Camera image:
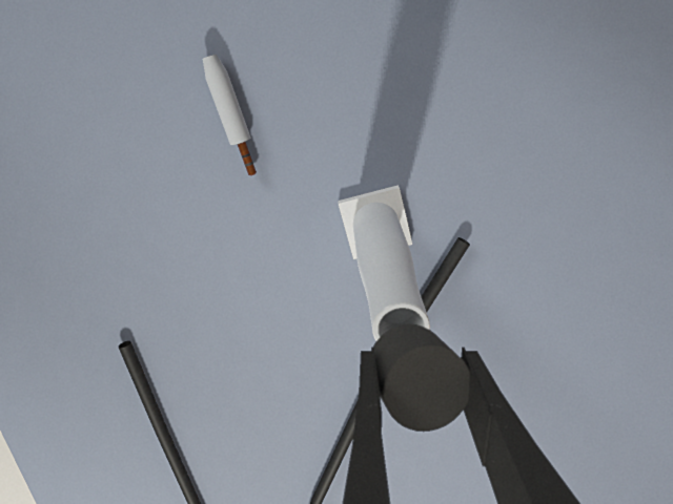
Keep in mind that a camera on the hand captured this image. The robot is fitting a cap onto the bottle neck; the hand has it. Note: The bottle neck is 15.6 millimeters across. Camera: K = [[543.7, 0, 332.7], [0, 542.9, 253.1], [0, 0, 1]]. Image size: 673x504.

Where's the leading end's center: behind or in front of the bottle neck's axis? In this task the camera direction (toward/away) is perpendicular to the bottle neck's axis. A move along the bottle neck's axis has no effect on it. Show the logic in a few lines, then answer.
Leading end at (407, 362), bottle neck at (401, 328)
Gap along the axis ≈ 13.3 mm
Pushed straight on, it lands at (400, 334)
Its miss has a component of 5.9 px away from the viewer
Scale that way ≈ 3.2 px/mm
Offset = 5.9 / 3.2 = 1.8 mm
=> behind

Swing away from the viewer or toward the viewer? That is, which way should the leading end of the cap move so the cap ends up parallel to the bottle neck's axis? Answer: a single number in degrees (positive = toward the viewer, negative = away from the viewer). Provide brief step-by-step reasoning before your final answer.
Leading end at (407, 362)
10 mm back along its center line: (419, 377)
If it were straight, that would be at (412, 386)
The difference has a component of 6.3 px toward the viewer
At about 3.59 px/mm, that's 6.3 / 3.59 = 1.8 mm
Its rear end leans asin(1.8 / 10) = 10° that way, so its leading end points away from the viewer
=> 10

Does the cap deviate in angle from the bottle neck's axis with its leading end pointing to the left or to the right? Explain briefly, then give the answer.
Leading end at (407, 362)
10 mm back along its center line: (419, 377)
If it were straight, that would be at (412, 386)
The difference has a component of 8.2 px to the right
At about 4.34 px/mm, that's 8.2 / 4.34 = 1.9 mm
Its rear end leans asin(1.9 / 10) = 11° that way, so its leading end points to the left
=> left
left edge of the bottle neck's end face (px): (373, 334)
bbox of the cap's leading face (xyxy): [368, 323, 445, 400]
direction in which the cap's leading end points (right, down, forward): [-0.15, -0.16, 0.98]
